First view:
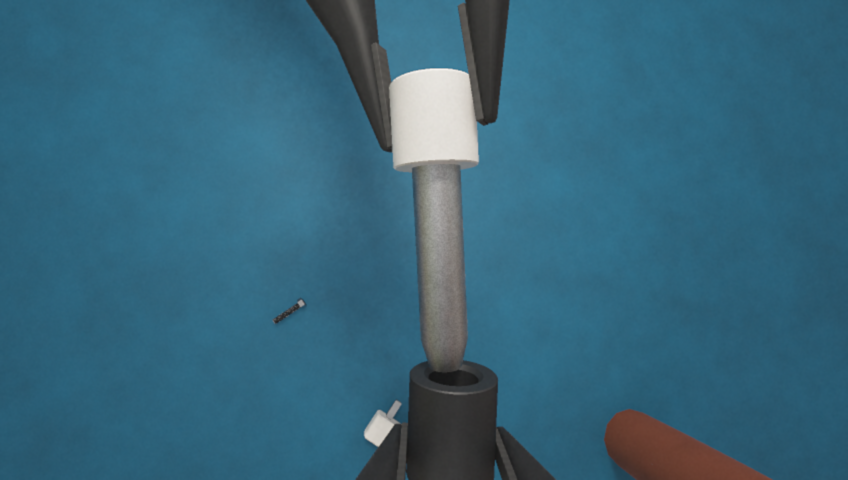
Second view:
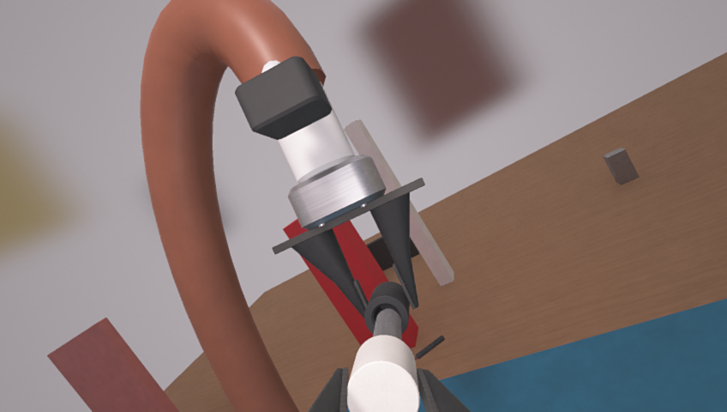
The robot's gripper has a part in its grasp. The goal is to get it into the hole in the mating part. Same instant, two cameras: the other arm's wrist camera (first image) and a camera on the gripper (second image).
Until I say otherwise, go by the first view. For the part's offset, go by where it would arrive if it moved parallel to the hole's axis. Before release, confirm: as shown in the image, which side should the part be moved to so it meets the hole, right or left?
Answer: Right
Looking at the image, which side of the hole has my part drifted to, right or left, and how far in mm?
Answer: Left, 2.8 mm
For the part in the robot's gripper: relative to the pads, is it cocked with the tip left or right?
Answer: Left
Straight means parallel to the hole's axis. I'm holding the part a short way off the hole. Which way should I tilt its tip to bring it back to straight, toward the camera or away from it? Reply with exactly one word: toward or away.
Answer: toward
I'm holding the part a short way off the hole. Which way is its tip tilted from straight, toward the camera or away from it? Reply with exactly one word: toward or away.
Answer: away
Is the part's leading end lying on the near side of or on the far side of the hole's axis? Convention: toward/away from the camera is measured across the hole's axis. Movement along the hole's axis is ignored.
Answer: Near side
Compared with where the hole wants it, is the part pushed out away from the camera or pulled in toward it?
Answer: Pulled in
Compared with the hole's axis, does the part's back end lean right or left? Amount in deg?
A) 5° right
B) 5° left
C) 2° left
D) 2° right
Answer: B
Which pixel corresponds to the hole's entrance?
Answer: (453, 373)
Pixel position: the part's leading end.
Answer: (445, 365)
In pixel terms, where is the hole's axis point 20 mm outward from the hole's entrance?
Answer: (455, 316)
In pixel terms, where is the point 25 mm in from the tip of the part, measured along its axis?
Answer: (442, 293)
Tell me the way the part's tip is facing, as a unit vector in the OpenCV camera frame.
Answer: [0.05, 1.00, 0.07]
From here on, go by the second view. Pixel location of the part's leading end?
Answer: (388, 316)
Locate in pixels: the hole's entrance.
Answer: (386, 317)
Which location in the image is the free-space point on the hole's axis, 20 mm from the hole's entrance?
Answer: (383, 330)
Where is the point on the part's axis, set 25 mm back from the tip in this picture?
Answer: (387, 330)
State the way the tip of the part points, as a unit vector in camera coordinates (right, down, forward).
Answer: [0.11, 0.01, 0.99]
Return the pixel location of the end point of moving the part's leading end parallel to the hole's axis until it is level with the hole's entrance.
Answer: (389, 314)
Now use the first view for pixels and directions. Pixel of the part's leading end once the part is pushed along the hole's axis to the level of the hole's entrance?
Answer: (445, 374)
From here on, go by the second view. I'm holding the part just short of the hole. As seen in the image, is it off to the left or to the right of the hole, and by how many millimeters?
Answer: To the right, 1.6 mm
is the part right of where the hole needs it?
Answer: yes
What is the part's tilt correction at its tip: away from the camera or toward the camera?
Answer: The tip needs 5° toward the camera.
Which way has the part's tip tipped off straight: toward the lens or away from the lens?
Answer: Away from the lens, by 5°.
